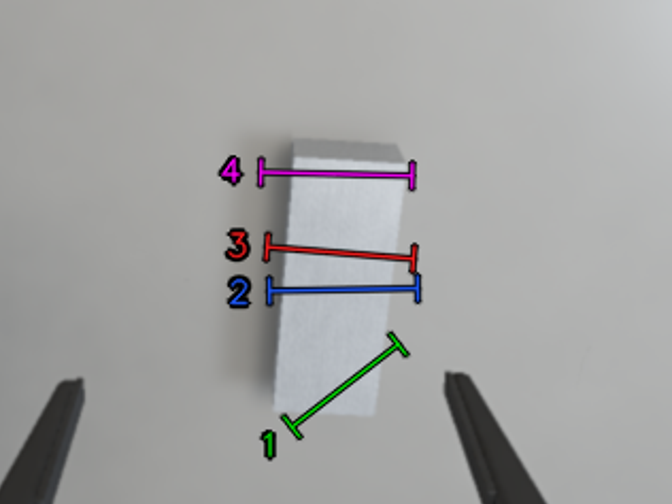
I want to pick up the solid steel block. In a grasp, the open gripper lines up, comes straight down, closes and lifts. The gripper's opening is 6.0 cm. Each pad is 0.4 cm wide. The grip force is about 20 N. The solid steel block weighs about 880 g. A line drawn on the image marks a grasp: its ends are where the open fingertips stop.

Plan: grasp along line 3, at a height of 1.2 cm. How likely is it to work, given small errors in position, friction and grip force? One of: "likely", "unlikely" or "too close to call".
likely
